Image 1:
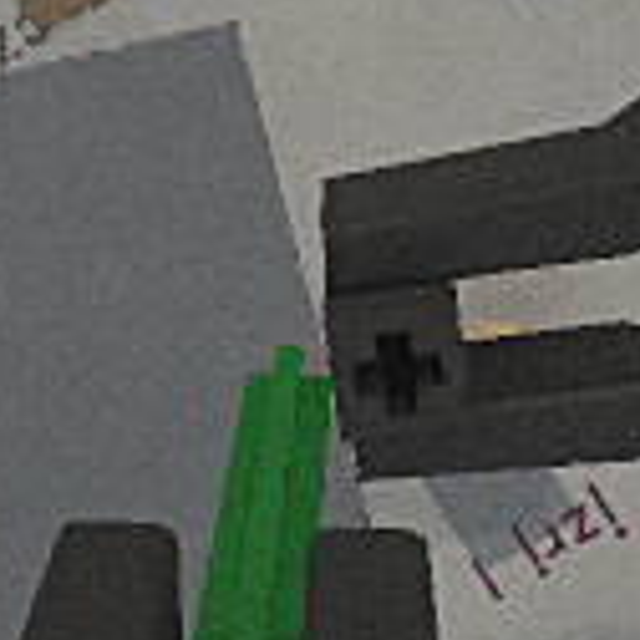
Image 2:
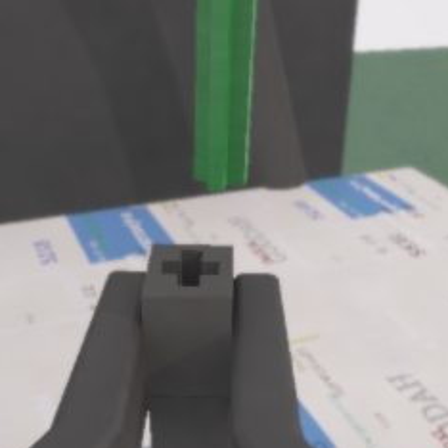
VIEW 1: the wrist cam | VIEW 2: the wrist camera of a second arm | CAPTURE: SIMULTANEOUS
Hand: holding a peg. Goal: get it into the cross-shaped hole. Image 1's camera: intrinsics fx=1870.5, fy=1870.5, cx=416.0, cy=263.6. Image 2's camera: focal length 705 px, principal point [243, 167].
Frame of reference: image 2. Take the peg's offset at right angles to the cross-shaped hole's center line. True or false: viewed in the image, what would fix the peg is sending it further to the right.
False

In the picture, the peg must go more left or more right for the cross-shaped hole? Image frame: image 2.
More left

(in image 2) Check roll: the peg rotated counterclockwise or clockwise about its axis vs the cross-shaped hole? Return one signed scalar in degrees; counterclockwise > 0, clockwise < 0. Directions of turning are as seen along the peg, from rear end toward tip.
-10

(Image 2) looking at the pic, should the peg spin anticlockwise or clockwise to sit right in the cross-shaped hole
anticlockwise

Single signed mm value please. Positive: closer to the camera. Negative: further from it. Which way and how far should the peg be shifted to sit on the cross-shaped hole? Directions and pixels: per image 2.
9

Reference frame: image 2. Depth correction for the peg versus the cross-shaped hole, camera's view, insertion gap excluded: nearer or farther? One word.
nearer

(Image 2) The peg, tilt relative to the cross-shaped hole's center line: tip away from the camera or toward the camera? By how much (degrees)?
0°

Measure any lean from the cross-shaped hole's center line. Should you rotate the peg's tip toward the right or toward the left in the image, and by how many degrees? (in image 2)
Toward the right, 2°

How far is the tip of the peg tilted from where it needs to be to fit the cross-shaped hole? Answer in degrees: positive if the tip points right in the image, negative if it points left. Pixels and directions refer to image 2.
-2°
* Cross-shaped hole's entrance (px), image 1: [397, 374]
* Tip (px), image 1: [289, 386]
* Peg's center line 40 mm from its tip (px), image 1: [258, 598]
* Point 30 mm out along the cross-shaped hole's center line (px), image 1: [401, 519]
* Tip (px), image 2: [220, 179]
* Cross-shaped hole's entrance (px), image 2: [189, 267]
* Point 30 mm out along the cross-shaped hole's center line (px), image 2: [185, 73]
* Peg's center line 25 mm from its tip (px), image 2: [226, 16]
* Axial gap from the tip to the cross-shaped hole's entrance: 10 mm
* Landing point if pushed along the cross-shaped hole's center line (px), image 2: [220, 232]
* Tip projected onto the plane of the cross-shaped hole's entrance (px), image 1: [294, 346]
